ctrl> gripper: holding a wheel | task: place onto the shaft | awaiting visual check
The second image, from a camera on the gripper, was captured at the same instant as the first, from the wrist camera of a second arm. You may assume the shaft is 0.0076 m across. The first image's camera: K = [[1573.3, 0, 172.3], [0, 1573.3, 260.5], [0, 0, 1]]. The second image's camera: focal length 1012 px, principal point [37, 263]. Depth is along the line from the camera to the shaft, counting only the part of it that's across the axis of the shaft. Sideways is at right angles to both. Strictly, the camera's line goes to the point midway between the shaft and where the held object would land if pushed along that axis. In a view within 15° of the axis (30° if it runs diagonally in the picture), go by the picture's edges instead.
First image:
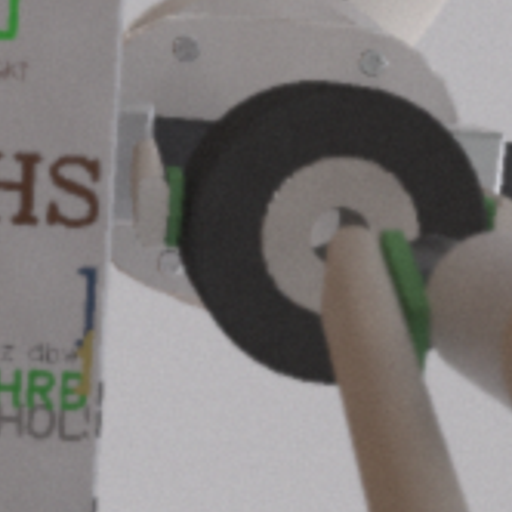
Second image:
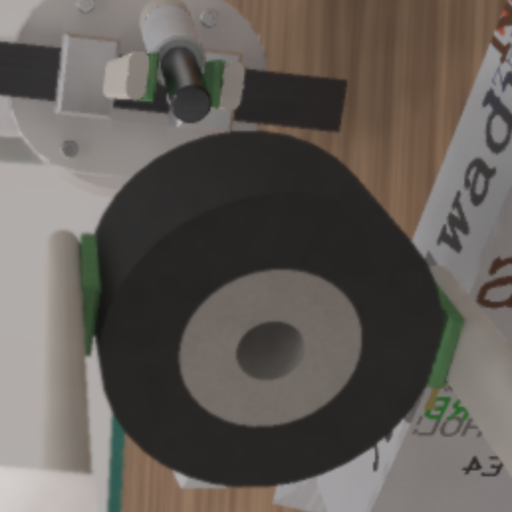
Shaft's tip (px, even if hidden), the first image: [430, 275]
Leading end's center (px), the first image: [341, 237]
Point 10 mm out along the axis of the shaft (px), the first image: [409, 265]
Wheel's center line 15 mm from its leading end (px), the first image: [319, 224]
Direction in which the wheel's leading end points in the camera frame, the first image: [0.09, 0.14, -0.99]
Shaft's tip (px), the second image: [191, 104]
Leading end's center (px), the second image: [232, 269]
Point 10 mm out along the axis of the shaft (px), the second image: [197, 124]
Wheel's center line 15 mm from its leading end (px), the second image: [258, 325]
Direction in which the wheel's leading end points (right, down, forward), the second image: [-0.03, -0.44, 0.89]
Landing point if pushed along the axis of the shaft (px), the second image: [185, 108]
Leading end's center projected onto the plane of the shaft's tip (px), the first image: [441, 285]
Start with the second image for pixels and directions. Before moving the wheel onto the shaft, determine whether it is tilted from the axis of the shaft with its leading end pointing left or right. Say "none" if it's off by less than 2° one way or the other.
Left
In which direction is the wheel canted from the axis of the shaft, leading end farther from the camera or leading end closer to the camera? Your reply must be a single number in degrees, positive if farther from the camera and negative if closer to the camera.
1
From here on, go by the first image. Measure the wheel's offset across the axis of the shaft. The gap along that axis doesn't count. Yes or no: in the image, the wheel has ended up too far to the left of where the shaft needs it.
No
